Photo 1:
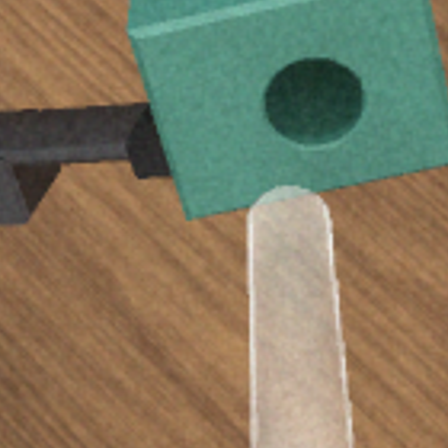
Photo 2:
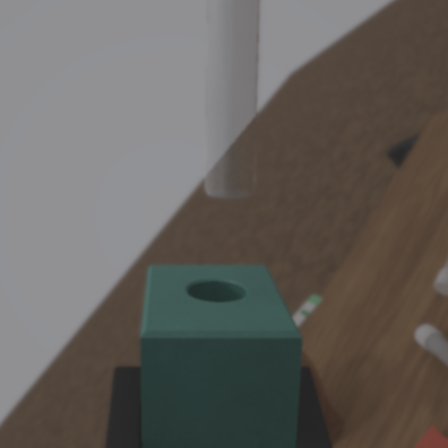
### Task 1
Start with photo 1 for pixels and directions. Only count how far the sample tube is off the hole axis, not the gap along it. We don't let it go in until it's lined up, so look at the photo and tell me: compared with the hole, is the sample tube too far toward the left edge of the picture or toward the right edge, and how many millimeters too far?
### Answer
Toward the left edge, 4.9 mm
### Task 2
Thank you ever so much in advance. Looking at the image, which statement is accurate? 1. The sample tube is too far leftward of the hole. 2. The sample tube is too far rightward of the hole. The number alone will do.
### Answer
1
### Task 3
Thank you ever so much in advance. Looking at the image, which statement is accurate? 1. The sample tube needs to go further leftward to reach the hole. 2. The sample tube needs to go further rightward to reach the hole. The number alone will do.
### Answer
2
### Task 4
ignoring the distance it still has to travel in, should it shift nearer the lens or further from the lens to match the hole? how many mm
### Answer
nearer the lens, 2.7 mm
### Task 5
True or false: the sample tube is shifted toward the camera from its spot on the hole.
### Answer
False
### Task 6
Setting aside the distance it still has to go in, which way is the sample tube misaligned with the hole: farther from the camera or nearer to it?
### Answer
Farther
